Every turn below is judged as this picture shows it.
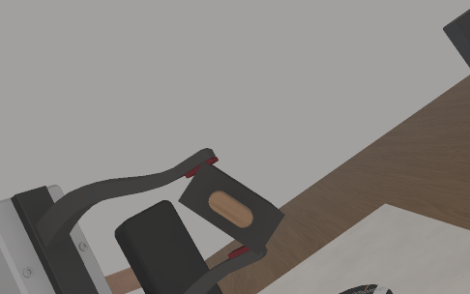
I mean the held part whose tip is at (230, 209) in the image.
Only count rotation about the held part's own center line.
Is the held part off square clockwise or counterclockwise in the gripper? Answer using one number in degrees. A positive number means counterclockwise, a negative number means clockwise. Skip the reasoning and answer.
28.1
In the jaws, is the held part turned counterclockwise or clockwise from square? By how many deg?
Counterclockwise, 28.1 degrees
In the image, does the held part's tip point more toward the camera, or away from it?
Toward
